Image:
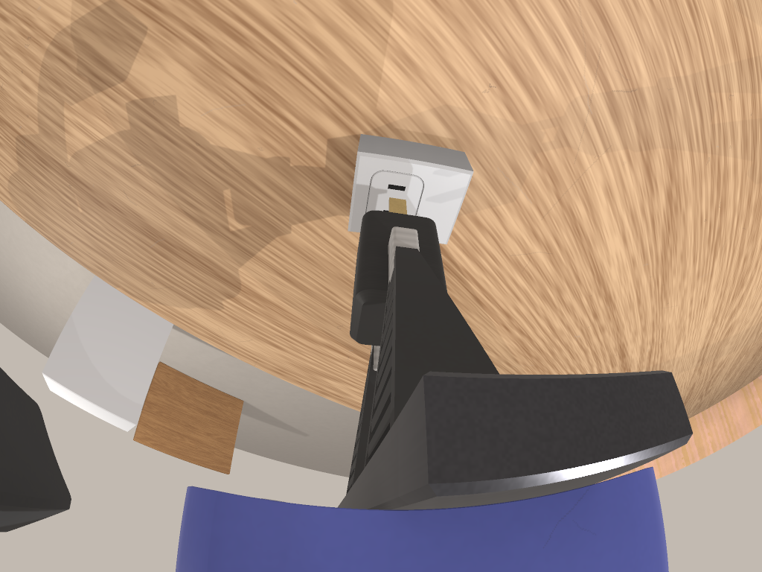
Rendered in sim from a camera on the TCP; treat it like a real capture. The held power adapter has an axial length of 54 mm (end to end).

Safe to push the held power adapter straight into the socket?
Yes. It's lined up and straight, so slide it straight in.
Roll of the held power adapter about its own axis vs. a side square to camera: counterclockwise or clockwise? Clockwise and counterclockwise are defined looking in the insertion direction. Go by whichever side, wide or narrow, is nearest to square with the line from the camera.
Clockwise
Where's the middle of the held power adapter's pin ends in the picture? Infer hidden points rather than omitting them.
(394, 213)
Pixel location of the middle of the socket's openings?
(393, 200)
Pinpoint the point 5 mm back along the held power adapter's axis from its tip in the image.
(394, 220)
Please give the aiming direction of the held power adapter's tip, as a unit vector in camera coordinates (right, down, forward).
[0.01, -0.74, 0.67]
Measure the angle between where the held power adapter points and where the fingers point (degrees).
0°
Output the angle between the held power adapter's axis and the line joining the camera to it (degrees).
35°
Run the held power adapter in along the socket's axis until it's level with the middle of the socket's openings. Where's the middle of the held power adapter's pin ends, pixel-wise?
(393, 200)
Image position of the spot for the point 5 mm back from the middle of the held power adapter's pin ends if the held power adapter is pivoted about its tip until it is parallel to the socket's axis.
(394, 220)
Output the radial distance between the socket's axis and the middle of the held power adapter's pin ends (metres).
0.000 m
